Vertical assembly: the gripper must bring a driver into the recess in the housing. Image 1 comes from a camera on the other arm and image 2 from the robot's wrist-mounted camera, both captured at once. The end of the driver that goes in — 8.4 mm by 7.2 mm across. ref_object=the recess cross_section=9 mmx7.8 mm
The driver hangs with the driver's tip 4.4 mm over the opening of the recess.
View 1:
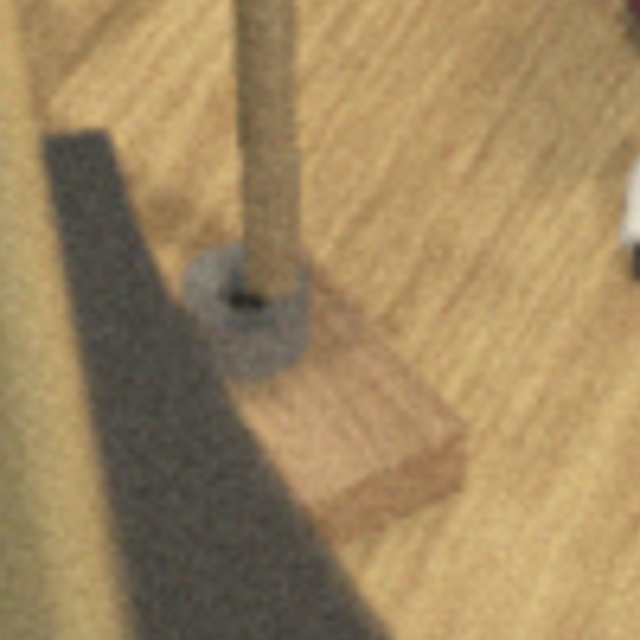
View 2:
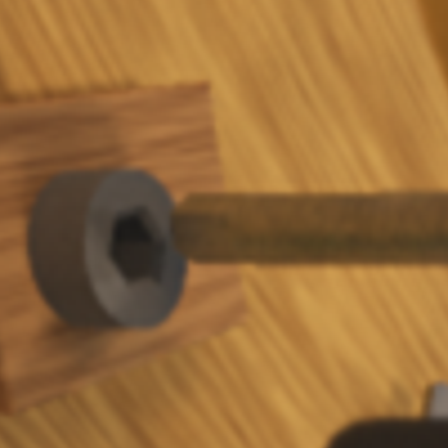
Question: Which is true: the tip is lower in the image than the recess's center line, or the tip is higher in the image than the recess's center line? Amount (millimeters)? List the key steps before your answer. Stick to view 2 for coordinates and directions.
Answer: Tip at (187, 228), recess at (138, 248)
Gap along the axis ≈ 4.4 mm
Pushed straight in, it lands at (160, 229)
Its miss has a component of 19.4 px up in the image
Scale that way ≈ 8.41 px/mm
Offset = 19.4 / 8.41 = 2.3 mm
=> higher, 2.3 mm
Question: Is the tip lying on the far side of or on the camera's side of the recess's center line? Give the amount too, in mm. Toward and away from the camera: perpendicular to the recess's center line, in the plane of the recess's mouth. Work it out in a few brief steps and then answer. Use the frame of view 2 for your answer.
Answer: View 2: tip at (187, 228), recess at (138, 248)
View 1: tip at (272, 282), recess at (246, 287)
Let g be the gap along the axis, d the offset away from view 2's camera, and s the offset downward in view 2
s ≈ -2.3 mm
In view 2 it looks 6.3 mm out along the axis: 0.74 g + 0.67 d + 0.01 s = 6.3
In view 1 it looks 0.7 mm out along the axis: 0.7 g - 0.66 d - 0.27 s = 0.7
Solving: g = 4.4 mm, d = 4.6 mm
=> far side, 4.6 mm
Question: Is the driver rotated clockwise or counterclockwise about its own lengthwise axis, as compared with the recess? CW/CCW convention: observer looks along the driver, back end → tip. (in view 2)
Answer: counterclockwise
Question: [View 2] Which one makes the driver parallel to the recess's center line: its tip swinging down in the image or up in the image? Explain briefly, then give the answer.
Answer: Tip at (187, 228)
30 mm back along its center line: (392, 229)
If it were straight, that would be at (390, 220)
The difference has a component of 8.6 px down in the image
At about 9.12 px/mm, that's 8.6 / 9.12 = 0.9 mm
Its back end leans asin(0.9 / 30) = 2° that way, so its tip points up in the image
=> down
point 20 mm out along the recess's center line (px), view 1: (246, 189)
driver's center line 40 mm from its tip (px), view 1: (266, 75)
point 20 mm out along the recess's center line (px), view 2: (265, 246)
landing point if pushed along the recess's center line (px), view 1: (272, 304)
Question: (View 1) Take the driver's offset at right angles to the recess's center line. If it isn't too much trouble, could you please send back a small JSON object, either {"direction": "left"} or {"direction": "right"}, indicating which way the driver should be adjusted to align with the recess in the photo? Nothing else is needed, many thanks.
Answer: {"direction": "left"}
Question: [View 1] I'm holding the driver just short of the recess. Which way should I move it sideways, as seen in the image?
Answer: Left.
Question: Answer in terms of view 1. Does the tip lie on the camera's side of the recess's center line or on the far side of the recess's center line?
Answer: camera's side
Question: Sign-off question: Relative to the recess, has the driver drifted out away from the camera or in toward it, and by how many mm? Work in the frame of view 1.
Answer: In toward the camera, 3.3 mm
